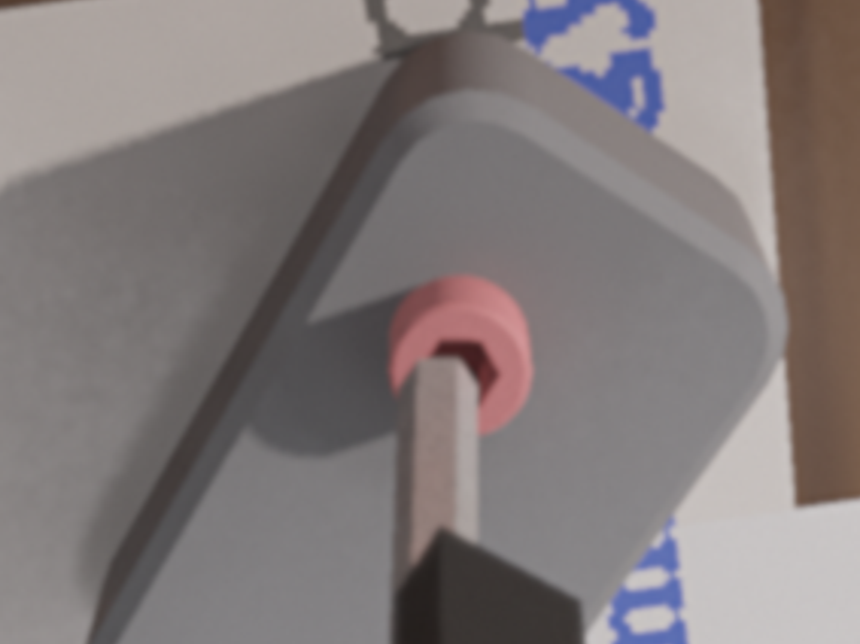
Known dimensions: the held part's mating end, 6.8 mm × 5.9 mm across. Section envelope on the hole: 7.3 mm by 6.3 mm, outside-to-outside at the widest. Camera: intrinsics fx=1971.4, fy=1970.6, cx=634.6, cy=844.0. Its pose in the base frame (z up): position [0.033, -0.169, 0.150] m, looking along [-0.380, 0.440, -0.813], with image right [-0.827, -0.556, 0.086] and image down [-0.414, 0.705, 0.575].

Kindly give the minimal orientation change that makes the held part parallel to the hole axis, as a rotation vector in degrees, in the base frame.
[16, 8, 0]

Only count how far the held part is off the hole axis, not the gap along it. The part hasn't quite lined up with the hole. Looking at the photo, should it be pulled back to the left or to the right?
It should be pulled back to the right.

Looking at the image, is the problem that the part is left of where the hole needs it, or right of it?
It's left of it.

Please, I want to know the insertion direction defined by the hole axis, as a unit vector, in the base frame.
[0.00, 0.00, -1.00]

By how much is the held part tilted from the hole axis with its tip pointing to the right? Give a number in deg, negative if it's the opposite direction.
1

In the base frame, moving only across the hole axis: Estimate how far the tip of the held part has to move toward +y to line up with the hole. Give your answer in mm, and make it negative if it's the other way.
-1

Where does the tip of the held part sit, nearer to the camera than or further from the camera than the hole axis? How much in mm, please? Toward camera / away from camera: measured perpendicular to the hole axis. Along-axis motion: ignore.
nearer, 1 mm

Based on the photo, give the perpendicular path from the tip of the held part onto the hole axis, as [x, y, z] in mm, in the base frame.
[-1.9, -0.6, 0.0]

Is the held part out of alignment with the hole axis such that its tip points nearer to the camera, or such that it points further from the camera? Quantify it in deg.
nearer, 17 degrees

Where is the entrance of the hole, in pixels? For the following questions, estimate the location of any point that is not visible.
[460, 373]

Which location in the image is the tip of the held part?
[438, 382]

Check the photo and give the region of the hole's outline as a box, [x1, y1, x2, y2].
[421, 338, 498, 407]

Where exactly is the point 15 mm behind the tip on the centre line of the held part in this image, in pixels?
[435, 502]

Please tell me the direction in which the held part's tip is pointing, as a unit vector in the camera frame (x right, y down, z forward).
[-0.05, -0.79, 0.61]

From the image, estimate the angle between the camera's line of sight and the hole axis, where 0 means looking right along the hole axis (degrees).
22 degrees

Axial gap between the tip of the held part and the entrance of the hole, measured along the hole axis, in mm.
3 mm

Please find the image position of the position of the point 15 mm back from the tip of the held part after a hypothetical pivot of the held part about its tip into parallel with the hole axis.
[439, 454]

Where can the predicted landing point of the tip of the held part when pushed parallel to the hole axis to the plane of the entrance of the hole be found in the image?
[437, 367]
